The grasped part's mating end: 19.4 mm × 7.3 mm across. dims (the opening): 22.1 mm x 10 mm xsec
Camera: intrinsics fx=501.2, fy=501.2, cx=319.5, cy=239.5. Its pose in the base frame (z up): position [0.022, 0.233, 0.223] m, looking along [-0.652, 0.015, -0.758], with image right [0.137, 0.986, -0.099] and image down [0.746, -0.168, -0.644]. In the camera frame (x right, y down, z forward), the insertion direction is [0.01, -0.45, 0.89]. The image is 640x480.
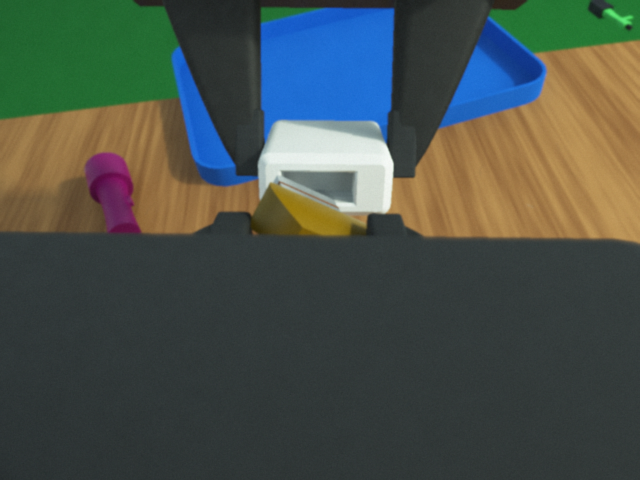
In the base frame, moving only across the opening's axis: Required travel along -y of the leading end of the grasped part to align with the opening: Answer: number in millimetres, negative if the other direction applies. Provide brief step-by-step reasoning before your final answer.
Move right ≈ 5.6 mm, along [0.18, 0.97, -0.18]
Move farther from the camera ≈ -1.6 mm, along [0.36, -0.23, -0.91]
y: 5.6 × 0.97 + -1.6 × -0.23 = 5.8 mm
=> -5.8
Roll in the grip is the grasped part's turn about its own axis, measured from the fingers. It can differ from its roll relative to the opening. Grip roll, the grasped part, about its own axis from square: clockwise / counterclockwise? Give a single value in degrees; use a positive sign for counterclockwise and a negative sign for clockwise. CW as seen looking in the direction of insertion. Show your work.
Across its tip, its midline runs from [293, 203] to [303, 186]
Square in the fingers, that would run from [298, 204] to [298, 185]
So it's rolled about 29° clockwise
=> -29
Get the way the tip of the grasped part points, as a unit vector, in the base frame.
[-0.93, -0.13, -0.33]
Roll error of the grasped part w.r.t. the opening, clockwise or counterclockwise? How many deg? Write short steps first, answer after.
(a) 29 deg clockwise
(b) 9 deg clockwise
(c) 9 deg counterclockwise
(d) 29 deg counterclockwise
Across its tip, its midline runs from [293, 203] to [303, 186]
Matched to the opening, that would run from [298, 204] to [298, 185]
So it's rolled about 29° clockwise
=> a
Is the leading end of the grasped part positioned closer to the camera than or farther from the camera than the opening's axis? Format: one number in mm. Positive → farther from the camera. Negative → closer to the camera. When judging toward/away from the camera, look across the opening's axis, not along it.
+1.6
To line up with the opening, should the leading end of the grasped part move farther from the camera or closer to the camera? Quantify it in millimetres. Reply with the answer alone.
1.6 mm closer
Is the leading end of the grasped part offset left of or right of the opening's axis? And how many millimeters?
5.6 mm left
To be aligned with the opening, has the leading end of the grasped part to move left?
No
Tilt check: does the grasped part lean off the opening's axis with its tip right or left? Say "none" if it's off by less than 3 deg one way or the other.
Left
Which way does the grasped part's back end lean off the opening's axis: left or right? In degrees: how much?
14 deg right
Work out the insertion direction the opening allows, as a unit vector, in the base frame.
[-0.92, 0.10, -0.38]
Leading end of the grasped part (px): [298, 195]
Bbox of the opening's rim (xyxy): [280, 172, 355, 204]
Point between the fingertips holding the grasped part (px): [309, 227]
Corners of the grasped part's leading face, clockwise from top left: [278, 174], [327, 196], [317, 213], [269, 193]
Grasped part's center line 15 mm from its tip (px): [308, 216]
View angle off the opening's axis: 21 deg
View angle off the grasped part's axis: 25 deg
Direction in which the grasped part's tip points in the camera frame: [-0.22, -0.46, 0.86]
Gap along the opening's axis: 2.7 mm
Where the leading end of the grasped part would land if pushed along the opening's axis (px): [299, 191]
